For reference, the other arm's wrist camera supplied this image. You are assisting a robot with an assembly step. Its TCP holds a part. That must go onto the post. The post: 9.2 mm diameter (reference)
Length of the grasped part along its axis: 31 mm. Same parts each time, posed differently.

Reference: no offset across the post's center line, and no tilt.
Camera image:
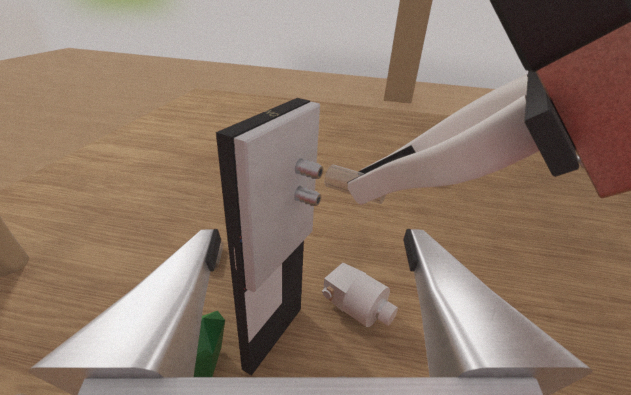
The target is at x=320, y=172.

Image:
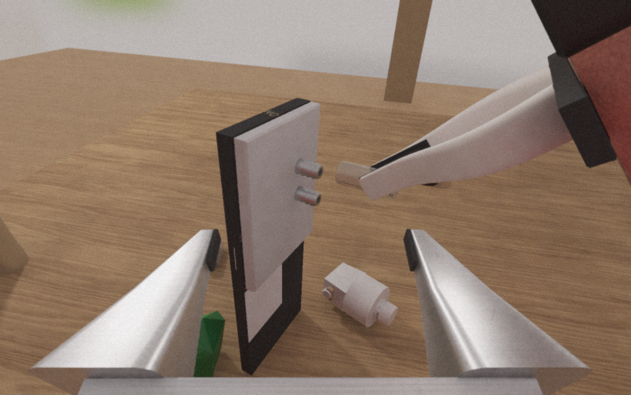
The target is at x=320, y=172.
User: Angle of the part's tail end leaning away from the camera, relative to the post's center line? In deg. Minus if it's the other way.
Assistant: -1

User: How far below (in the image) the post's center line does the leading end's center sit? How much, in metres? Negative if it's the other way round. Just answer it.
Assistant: -0.0032

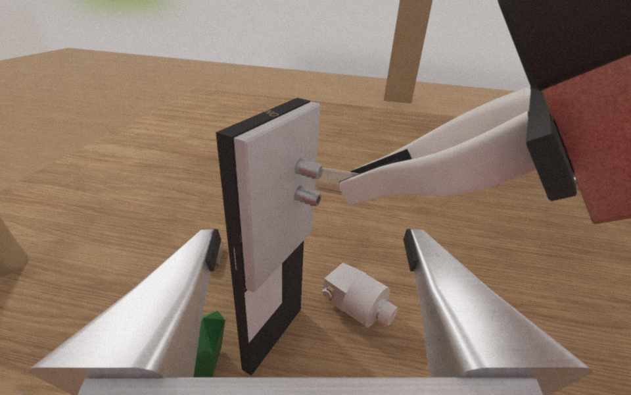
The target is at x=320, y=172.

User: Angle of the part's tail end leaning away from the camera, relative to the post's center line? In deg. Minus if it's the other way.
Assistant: -3

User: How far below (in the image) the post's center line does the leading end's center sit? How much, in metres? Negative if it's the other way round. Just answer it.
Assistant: 0.0033

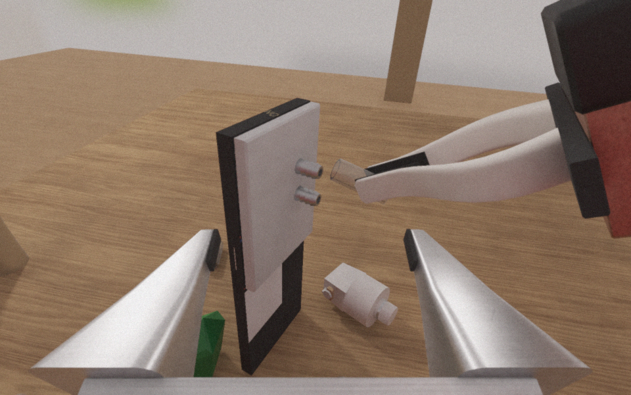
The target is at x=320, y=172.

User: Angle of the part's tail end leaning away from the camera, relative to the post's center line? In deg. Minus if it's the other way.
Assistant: 7

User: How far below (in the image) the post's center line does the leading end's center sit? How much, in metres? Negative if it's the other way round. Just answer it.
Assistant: -0.0041

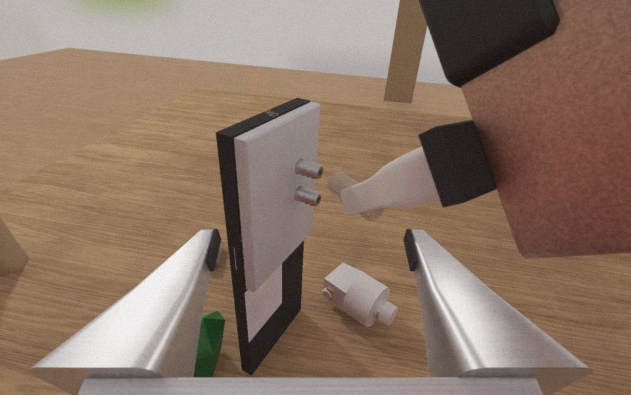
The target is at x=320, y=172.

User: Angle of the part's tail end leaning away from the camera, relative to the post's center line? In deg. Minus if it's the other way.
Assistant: -21

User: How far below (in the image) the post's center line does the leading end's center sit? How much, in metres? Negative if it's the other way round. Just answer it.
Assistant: 0.0021

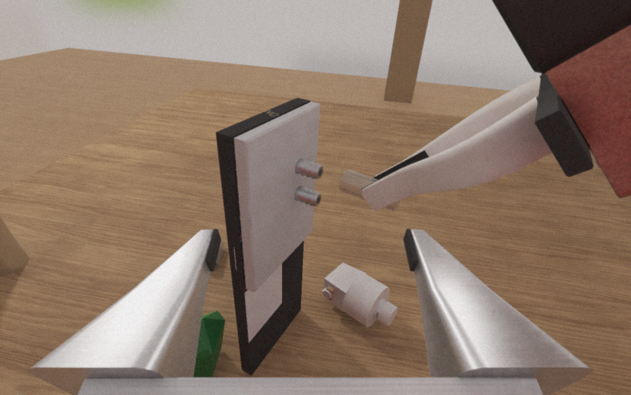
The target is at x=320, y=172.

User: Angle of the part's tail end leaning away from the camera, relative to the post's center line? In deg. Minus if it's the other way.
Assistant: 0

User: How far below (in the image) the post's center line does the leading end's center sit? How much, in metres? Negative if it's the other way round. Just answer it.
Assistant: 0.0000

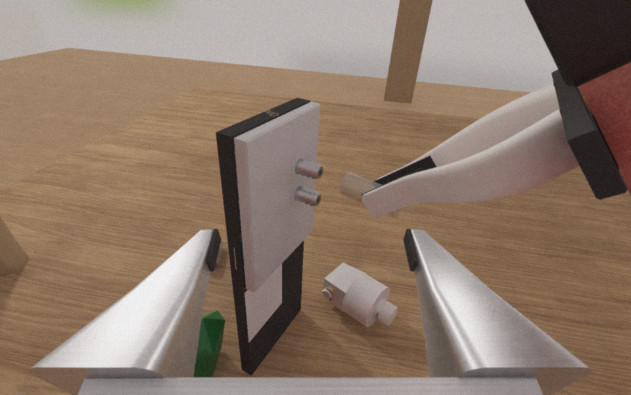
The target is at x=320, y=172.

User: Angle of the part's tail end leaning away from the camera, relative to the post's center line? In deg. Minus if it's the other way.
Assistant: -8

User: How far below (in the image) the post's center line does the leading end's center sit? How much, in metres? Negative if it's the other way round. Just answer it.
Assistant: 0.0015

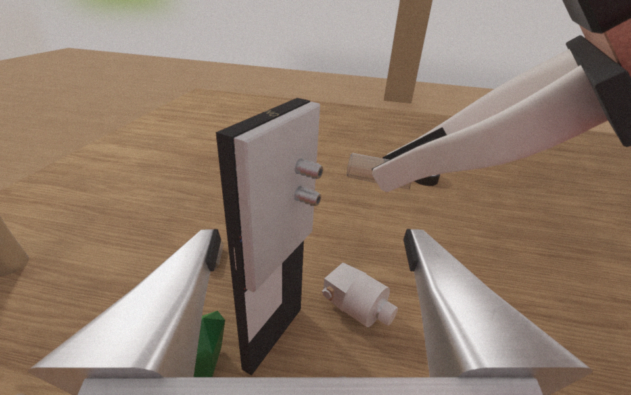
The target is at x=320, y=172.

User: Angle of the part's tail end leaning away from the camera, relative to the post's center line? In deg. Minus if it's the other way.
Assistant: 11

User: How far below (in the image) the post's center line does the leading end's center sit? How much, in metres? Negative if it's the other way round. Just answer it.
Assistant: -0.0081
